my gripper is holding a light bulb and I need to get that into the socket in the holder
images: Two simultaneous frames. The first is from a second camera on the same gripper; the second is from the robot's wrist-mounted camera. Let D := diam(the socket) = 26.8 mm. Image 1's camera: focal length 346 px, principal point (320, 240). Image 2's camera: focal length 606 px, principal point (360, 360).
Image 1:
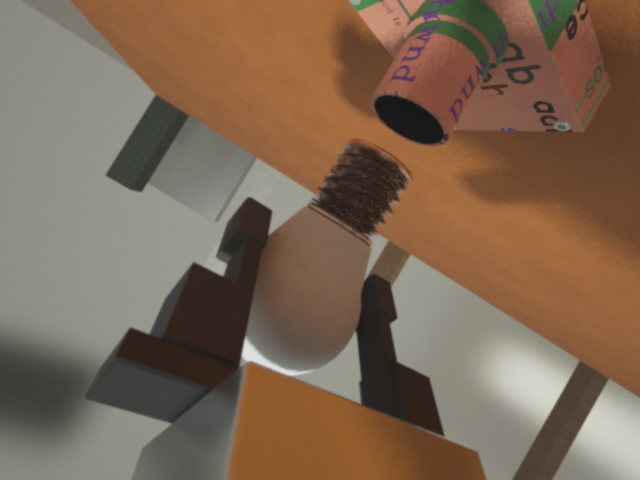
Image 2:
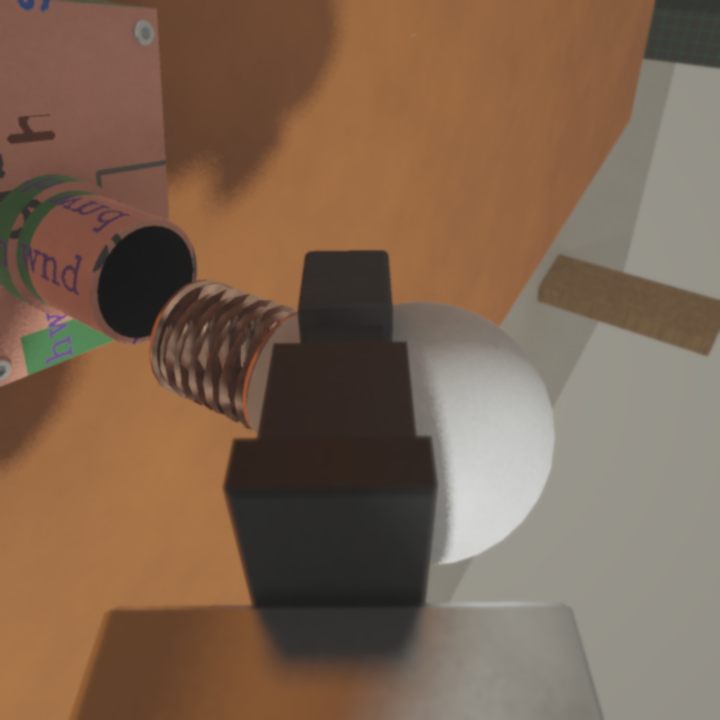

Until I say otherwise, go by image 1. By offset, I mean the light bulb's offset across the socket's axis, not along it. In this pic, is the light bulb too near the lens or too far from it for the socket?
Too near
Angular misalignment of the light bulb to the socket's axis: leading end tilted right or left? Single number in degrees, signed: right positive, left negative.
1
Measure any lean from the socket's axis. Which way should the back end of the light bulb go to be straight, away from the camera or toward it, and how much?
Toward the camera, 3 degrees.
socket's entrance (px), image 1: (407, 121)
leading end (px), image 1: (380, 160)
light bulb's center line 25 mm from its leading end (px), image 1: (339, 224)
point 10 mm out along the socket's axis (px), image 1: (393, 145)
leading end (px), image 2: (192, 335)
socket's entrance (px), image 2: (148, 283)
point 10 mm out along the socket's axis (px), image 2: (179, 296)
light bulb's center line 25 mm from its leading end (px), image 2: (285, 374)
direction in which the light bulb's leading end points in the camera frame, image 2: [-0.85, -0.33, 0.41]
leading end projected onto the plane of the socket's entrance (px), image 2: (134, 307)
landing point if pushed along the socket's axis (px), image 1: (409, 112)
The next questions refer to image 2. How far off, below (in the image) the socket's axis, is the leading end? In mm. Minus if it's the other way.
6
